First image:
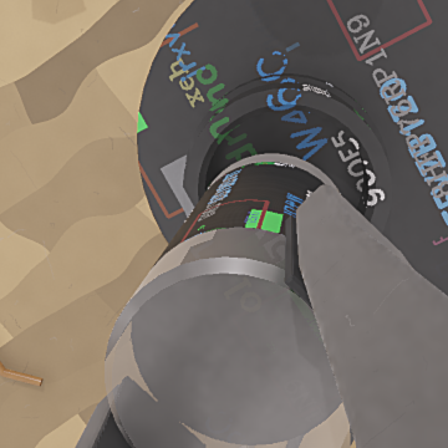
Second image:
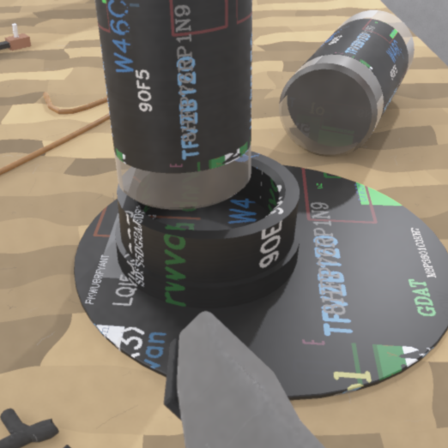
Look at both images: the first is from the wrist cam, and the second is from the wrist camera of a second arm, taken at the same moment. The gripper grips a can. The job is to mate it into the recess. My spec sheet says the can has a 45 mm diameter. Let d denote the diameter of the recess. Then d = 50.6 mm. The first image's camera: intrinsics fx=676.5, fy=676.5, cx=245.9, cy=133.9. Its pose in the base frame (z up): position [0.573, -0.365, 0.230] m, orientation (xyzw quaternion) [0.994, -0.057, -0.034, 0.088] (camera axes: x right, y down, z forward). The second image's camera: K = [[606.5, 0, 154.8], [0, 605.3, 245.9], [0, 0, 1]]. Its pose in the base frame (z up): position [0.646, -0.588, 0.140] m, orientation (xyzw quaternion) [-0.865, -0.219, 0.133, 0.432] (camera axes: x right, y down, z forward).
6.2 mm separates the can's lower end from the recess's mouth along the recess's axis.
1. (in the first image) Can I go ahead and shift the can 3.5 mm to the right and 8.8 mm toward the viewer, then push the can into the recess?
Not yet. Tilt the can's back end 3.4° to the right, pivoting on its leading end. Then make that move, and guide it straight in.
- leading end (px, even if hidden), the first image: [273, 225]
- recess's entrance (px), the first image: [286, 192]
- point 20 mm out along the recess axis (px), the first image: [286, 211]
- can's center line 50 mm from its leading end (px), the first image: [256, 291]
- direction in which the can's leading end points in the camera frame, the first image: [0.12, -0.17, 0.98]
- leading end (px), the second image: [184, 179]
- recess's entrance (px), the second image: [207, 186]
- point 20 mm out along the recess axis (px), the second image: [207, 135]
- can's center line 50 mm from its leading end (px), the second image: [175, 29]
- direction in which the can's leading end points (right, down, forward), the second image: [0.08, 0.83, 0.55]
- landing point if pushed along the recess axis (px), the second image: [184, 194]
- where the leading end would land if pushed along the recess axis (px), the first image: [273, 219]
